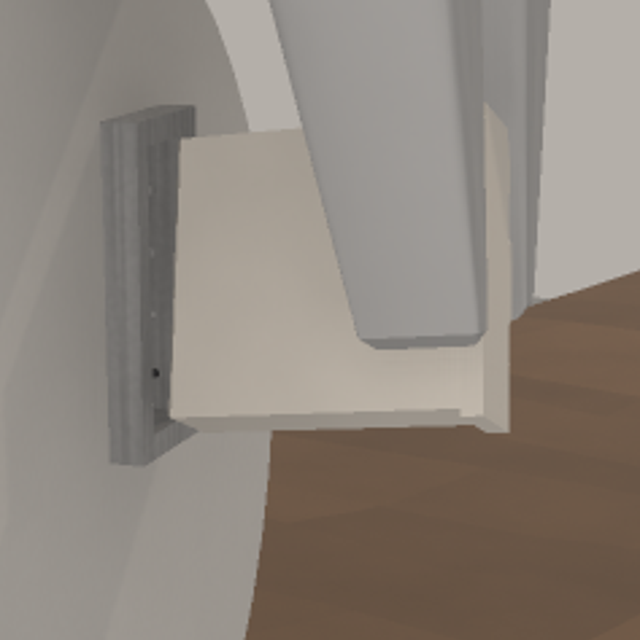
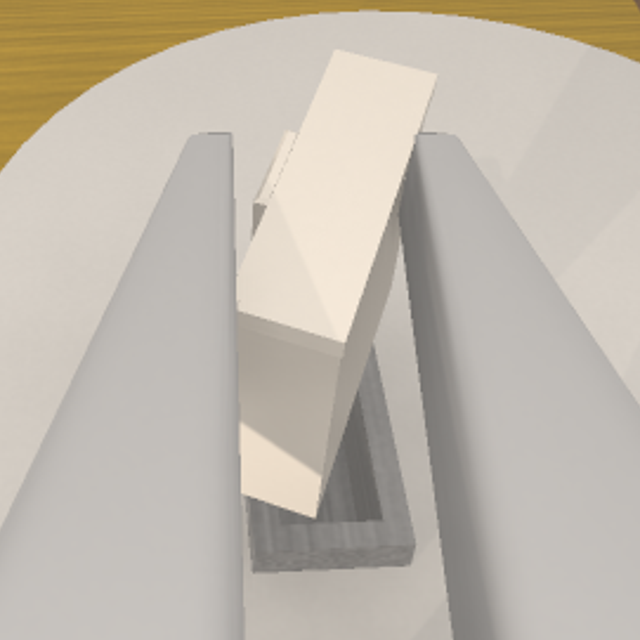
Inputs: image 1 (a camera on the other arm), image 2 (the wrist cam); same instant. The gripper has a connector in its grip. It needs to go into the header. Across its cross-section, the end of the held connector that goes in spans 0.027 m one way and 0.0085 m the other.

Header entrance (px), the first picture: [170, 283]
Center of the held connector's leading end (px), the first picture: [189, 286]
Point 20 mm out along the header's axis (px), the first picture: [370, 296]
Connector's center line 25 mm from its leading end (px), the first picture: [445, 271]
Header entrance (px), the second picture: [311, 396]
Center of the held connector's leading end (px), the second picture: [313, 381]
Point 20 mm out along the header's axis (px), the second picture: [330, 254]
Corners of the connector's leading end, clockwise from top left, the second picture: [311, 263], [391, 287], [315, 520], [224, 489]
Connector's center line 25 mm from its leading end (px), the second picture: [334, 219]
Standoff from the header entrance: 2.0 mm
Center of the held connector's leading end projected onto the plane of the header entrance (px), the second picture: [311, 394]
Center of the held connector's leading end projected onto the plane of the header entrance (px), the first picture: [170, 285]
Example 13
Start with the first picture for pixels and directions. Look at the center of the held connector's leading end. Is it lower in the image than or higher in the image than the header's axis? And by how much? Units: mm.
Lower, 0.2 mm
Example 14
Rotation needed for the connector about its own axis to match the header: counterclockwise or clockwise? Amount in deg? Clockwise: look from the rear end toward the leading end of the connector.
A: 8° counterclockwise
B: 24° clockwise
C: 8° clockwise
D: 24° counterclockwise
D
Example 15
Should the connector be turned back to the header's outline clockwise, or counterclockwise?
counterclockwise
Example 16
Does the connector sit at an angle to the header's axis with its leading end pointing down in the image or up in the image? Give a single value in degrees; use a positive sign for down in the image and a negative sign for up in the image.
6
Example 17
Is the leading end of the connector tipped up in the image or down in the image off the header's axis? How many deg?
Down, 6°
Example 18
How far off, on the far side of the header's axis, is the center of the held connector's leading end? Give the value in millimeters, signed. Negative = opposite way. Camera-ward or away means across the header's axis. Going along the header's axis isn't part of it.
0.0
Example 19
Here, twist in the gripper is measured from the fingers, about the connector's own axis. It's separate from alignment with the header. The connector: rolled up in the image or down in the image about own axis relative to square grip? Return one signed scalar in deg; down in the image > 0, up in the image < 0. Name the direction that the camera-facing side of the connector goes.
-20
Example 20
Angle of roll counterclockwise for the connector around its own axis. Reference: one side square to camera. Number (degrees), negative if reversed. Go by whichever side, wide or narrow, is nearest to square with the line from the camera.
-14
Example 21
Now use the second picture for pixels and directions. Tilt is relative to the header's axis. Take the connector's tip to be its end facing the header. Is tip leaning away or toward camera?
away
